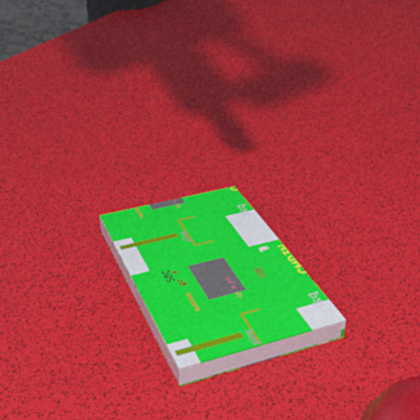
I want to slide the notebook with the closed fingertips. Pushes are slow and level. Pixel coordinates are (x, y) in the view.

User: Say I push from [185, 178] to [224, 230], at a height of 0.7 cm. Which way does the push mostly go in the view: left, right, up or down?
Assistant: down

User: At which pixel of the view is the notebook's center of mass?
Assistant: [211, 271]

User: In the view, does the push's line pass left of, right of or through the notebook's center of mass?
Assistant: Right of it

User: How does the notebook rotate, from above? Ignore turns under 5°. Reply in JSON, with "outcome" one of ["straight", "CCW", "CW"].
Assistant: {"outcome": "CW"}
